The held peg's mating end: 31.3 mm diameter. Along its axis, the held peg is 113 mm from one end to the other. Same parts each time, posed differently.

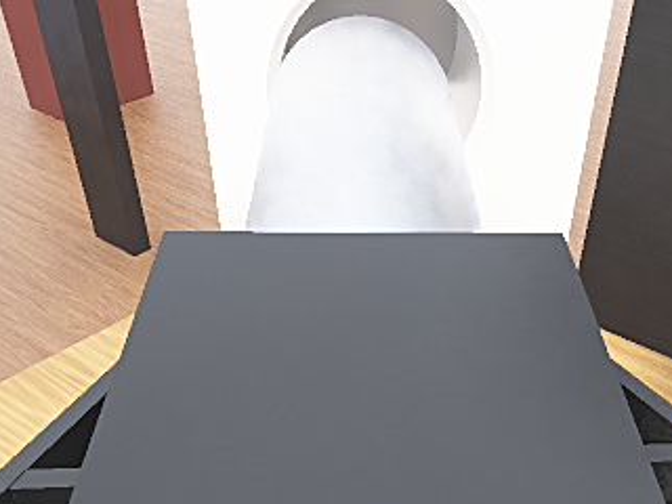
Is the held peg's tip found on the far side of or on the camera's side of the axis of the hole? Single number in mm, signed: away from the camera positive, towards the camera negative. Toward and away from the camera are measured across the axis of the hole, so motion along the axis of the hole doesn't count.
+1

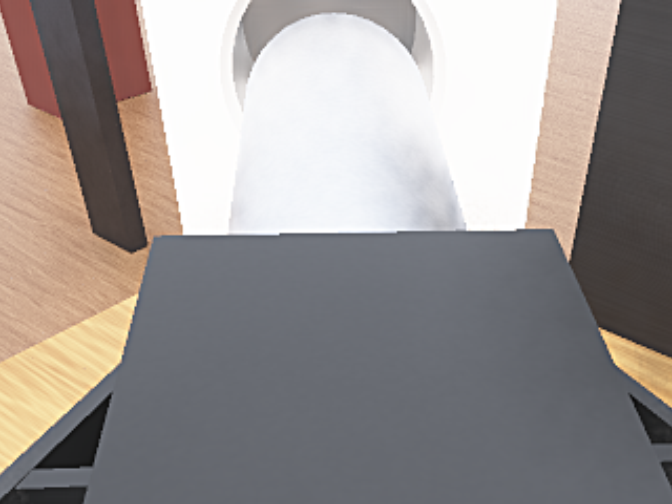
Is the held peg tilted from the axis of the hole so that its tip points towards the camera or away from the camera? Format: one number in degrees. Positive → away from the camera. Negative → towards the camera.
0
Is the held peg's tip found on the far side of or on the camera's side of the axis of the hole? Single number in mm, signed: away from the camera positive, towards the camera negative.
+2

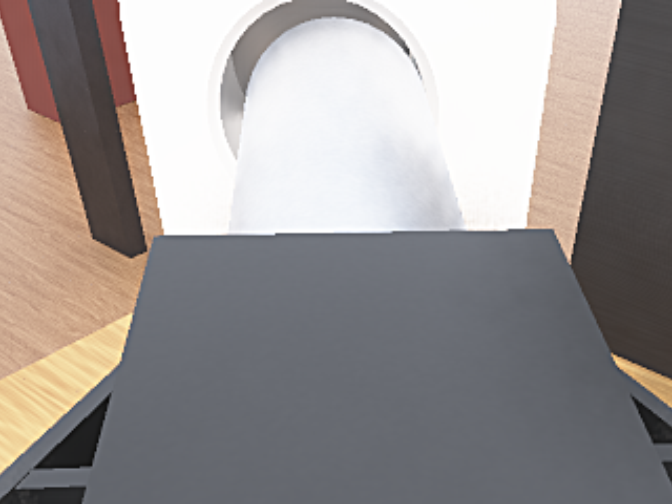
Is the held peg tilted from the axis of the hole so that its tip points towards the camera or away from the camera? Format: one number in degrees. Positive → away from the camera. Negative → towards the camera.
0
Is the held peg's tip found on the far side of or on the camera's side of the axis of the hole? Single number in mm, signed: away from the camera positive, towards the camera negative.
0

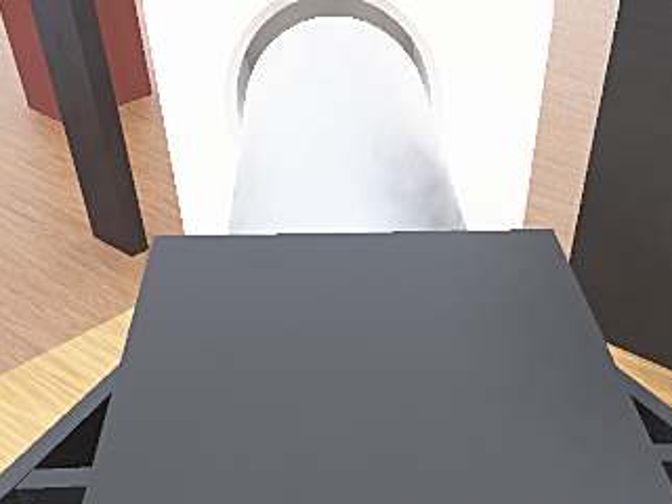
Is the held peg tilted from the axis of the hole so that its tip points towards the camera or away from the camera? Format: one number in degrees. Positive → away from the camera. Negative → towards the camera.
0
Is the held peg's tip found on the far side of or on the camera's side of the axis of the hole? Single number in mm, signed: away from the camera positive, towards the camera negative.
-3

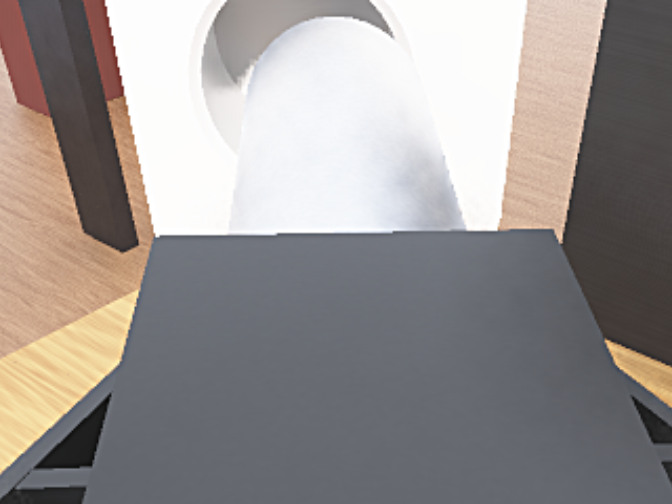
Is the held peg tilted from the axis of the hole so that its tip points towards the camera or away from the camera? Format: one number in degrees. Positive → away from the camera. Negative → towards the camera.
0
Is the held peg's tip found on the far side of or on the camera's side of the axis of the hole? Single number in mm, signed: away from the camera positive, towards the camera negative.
+2

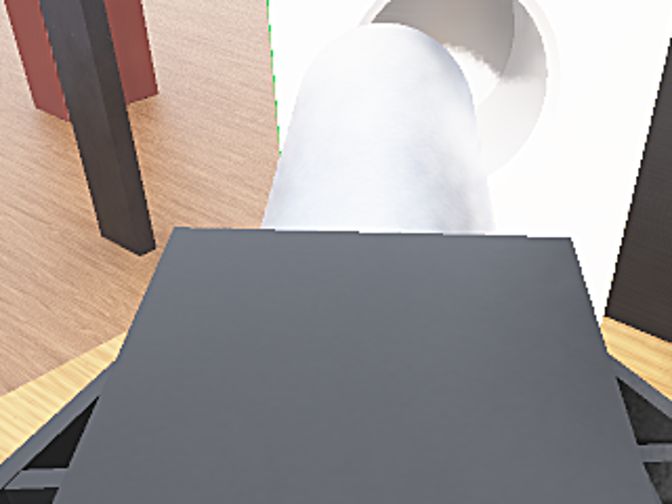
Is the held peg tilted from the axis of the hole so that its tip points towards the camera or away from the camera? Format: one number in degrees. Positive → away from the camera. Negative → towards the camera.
+2

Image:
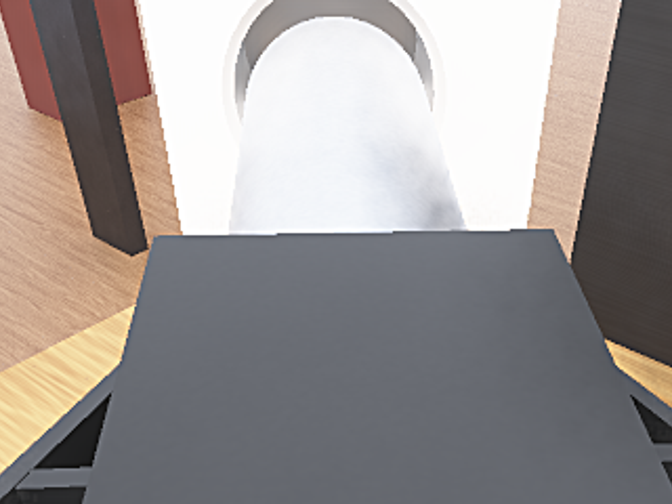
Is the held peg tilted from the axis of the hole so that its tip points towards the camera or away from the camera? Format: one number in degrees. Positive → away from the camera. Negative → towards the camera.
0
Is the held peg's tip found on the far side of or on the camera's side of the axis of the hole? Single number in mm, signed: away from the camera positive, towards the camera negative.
0

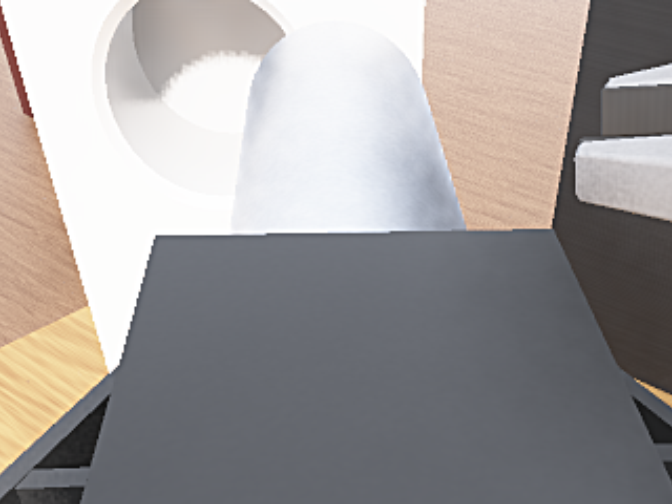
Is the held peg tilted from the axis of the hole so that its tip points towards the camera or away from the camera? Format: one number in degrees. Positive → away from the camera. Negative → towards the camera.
0
